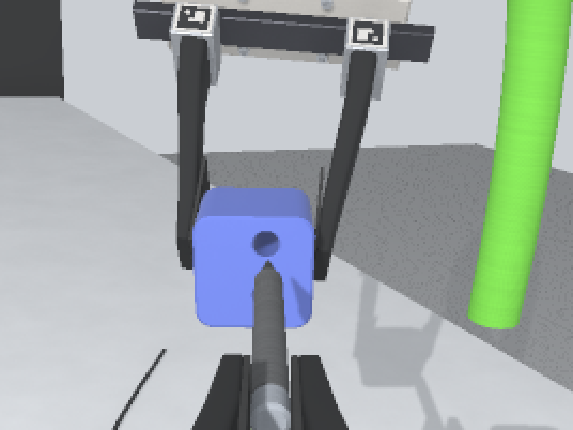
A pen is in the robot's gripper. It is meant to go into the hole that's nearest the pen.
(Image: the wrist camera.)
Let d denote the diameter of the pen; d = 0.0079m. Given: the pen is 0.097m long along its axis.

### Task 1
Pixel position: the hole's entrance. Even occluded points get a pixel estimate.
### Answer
(266, 244)

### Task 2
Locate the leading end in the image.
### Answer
(268, 260)

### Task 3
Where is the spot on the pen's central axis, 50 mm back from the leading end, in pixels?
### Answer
(269, 326)

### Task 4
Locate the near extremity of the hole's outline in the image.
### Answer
(266, 232)

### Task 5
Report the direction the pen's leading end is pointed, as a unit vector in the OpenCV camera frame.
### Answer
[-0.03, -0.44, 0.90]

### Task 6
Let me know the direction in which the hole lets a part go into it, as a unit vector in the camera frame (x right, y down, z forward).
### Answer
[-0.01, -0.46, 0.89]

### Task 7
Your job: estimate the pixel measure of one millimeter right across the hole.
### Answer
3.1

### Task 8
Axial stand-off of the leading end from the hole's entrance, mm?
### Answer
24.4 mm

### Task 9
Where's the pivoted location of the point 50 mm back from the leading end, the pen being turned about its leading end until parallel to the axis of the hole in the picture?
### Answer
(266, 330)

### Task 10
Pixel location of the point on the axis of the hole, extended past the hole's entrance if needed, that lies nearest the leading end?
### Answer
(265, 271)

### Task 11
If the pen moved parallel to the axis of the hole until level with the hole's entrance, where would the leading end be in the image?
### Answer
(268, 235)

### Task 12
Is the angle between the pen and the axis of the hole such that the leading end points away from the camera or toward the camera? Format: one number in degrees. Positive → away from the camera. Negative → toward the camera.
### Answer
+1

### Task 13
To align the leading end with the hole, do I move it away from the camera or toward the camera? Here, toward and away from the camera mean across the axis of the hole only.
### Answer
Away

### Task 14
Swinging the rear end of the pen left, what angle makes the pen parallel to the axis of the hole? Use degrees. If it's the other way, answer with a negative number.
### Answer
+1
